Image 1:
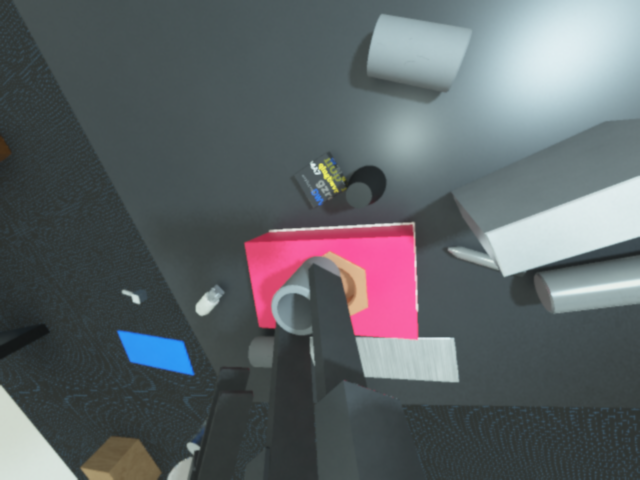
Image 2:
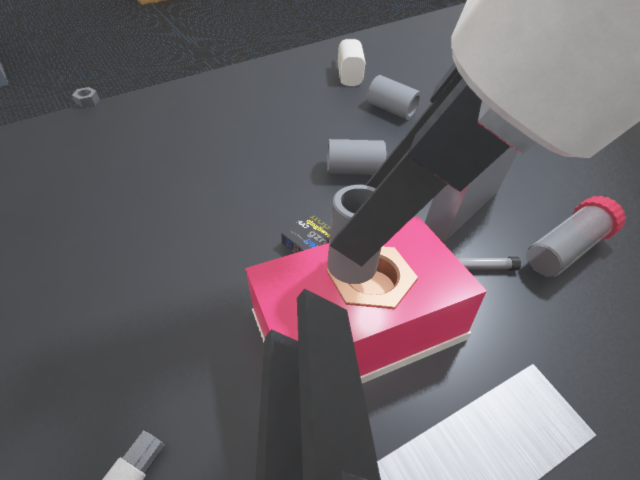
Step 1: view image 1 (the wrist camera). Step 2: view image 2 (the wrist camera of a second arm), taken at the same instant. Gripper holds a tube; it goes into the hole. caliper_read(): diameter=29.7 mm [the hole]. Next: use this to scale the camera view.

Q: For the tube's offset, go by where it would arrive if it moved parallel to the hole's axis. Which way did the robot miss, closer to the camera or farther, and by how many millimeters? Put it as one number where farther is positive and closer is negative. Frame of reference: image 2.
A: +3.9 mm
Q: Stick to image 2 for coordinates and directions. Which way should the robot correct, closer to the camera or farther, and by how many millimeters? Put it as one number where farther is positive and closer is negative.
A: -3.9 mm
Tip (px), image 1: (319,275)
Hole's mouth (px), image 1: (333,288)
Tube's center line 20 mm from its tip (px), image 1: (311,288)
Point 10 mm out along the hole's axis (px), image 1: (329,294)
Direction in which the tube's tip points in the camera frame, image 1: [0.26, -0.27, 0.93]
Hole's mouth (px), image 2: (371,272)
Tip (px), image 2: (352,264)
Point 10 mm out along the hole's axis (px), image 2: (373,261)
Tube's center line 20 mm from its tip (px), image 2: (355,240)
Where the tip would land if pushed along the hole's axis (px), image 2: (351,265)
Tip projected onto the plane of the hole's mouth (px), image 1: (320,275)
